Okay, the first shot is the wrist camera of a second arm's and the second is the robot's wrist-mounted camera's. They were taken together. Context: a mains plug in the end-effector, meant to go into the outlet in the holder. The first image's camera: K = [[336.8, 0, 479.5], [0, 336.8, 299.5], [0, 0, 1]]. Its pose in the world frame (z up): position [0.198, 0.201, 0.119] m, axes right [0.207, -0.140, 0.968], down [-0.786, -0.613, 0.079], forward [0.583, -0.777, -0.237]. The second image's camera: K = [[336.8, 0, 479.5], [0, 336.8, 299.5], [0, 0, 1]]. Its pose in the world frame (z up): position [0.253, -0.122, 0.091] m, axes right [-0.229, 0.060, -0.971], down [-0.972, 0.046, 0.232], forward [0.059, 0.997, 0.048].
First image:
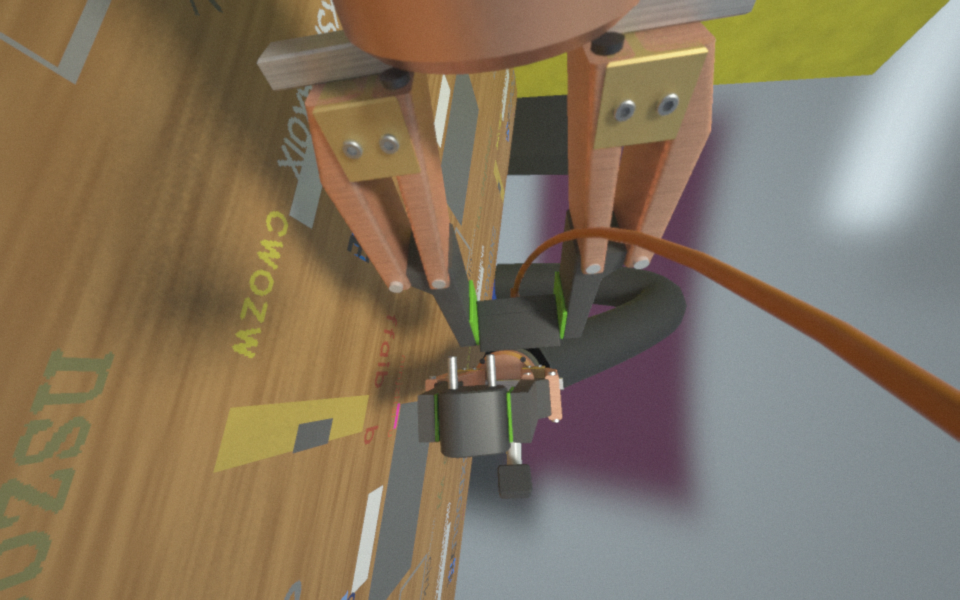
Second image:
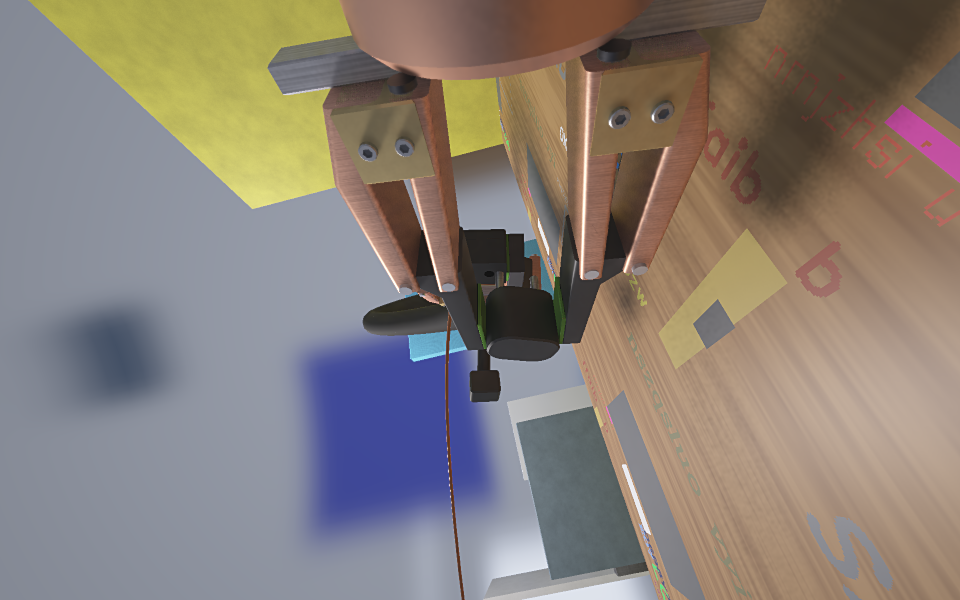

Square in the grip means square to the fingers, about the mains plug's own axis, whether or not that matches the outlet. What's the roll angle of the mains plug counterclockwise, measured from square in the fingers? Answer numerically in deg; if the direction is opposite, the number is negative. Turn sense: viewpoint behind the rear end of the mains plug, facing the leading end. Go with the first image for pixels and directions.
-19.7
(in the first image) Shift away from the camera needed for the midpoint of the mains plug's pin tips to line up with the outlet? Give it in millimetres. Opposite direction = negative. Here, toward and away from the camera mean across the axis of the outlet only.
-2
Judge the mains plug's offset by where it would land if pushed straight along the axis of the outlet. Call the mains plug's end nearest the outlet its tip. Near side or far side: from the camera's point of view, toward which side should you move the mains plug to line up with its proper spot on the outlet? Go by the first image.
Near side
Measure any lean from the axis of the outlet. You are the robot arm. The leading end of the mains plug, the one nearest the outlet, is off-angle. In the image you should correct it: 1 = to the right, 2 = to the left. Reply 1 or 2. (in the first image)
2
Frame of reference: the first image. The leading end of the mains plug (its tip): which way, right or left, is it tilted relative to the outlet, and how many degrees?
Right, 1.5°
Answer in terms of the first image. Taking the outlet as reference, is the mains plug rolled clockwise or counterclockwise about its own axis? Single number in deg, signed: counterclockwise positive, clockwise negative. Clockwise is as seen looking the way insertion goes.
-14.9
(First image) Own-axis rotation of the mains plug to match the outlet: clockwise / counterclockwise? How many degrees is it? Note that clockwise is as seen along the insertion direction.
counterclockwise, 14.9°
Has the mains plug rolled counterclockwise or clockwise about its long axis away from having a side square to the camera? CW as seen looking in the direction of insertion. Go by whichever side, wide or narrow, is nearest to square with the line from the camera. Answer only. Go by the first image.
clockwise
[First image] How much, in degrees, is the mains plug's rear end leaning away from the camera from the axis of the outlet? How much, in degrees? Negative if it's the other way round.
1.3
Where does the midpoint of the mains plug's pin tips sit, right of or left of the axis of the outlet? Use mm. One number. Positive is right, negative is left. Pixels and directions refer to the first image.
-24
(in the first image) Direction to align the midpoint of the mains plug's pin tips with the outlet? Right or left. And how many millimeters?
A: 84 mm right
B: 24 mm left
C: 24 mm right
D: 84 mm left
C
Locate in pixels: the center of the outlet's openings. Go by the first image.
(520,348)
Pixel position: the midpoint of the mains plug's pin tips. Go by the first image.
(471,355)
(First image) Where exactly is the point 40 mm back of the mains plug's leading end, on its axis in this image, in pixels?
(475,440)
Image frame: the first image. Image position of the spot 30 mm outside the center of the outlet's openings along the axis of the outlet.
(526,413)
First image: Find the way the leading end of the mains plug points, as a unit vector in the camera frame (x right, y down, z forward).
[-0.05, -0.99, 0.13]
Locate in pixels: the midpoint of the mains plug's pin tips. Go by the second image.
(516,275)
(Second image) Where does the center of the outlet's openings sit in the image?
(471,274)
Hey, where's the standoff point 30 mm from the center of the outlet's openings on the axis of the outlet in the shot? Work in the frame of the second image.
(469,323)
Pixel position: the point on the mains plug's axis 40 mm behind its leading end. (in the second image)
(522,343)
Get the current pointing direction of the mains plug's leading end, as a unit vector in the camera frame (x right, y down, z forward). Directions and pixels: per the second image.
[-0.01, -0.83, 0.55]
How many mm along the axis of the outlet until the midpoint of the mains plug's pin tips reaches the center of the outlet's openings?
1 mm
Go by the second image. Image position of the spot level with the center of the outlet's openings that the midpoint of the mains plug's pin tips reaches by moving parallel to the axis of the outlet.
(516,273)
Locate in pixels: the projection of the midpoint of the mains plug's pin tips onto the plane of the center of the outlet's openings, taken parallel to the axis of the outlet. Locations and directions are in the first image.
(471,352)
